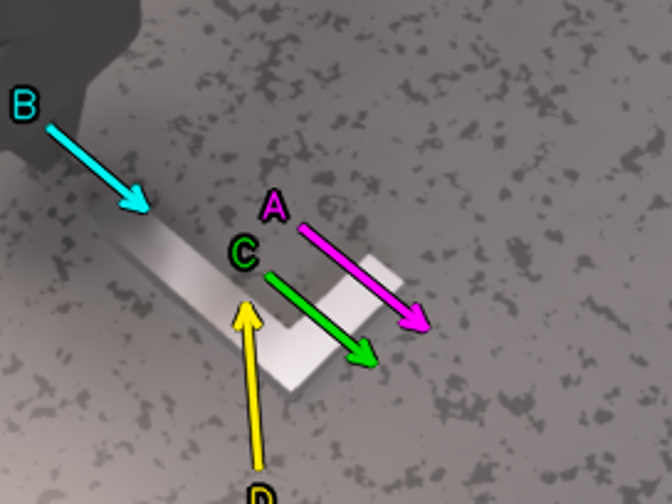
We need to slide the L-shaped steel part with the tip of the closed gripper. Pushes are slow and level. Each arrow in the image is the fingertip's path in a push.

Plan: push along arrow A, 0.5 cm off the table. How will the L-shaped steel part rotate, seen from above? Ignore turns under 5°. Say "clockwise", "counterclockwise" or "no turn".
clockwise

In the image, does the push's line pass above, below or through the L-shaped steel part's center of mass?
Above it

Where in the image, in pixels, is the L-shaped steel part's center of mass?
(244, 298)

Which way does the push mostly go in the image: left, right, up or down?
right

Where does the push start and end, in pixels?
From (302, 228) to (424, 327)
